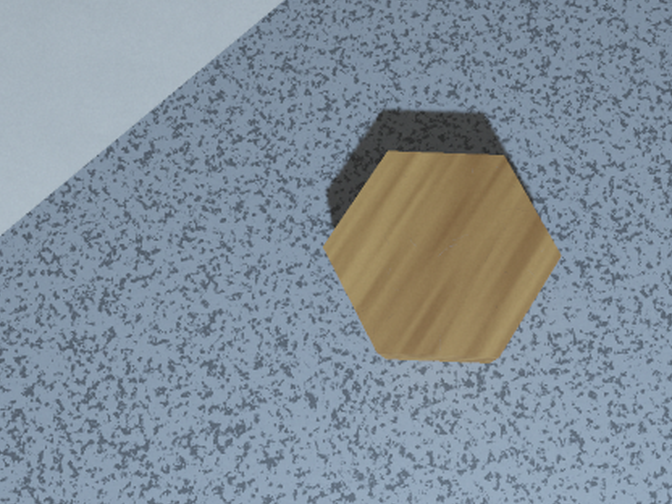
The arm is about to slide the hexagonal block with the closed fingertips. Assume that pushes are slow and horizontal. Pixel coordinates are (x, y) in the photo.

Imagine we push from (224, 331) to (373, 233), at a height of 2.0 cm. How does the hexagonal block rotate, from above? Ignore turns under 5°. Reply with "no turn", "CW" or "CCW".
CW

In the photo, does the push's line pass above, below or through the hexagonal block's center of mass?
Above it

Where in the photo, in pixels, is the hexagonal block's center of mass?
(441, 263)
